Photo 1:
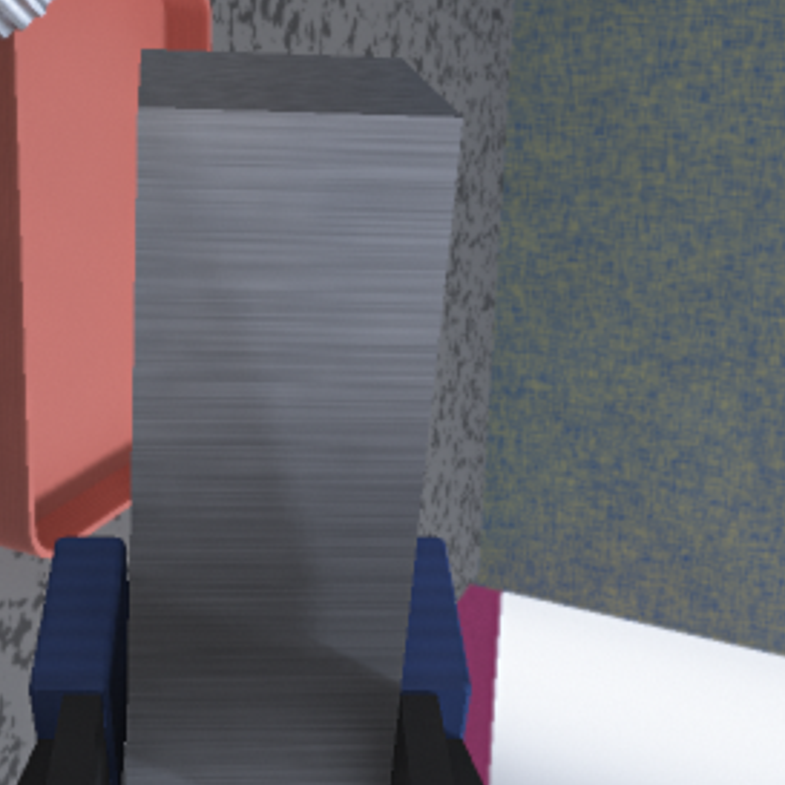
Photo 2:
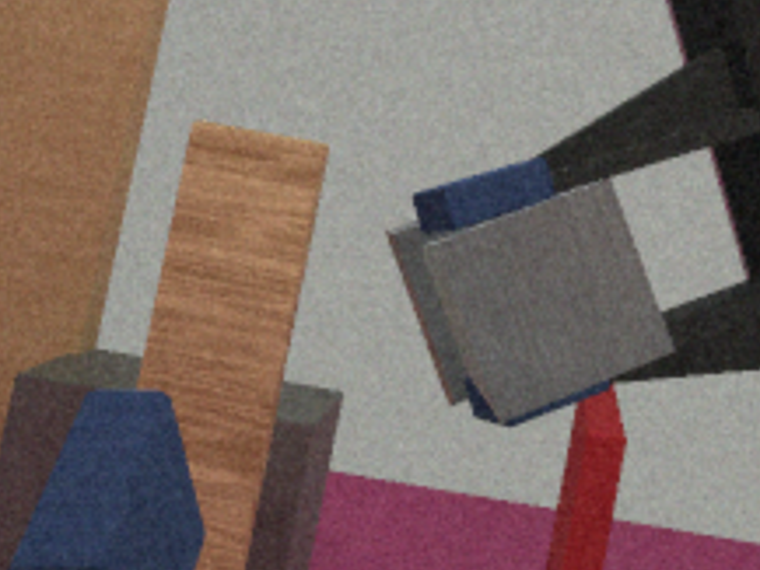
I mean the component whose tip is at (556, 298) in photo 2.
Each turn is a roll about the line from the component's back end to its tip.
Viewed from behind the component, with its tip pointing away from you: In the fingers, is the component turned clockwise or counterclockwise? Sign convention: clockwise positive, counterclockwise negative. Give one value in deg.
4
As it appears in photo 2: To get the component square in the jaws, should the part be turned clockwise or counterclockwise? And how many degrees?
4 degrees clockwise
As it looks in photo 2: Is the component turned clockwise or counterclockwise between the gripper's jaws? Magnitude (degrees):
4 degrees counterclockwise
